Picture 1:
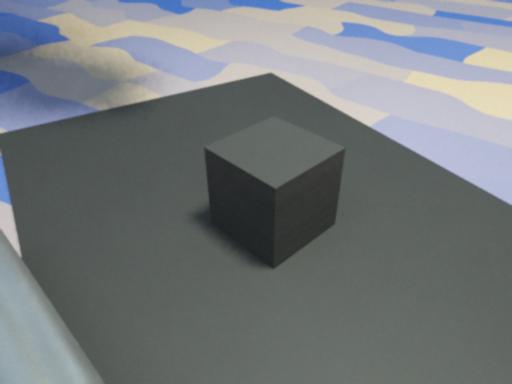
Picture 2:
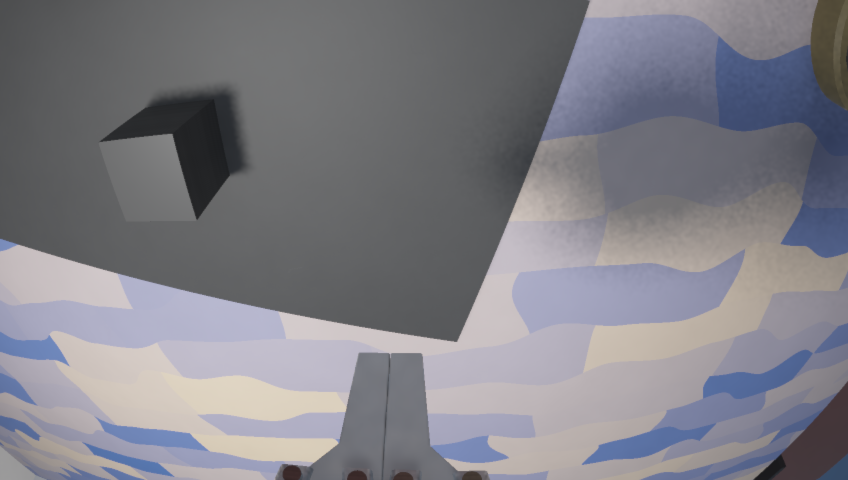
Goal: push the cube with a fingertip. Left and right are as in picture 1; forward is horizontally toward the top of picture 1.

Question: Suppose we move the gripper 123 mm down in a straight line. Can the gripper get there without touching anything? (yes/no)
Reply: no
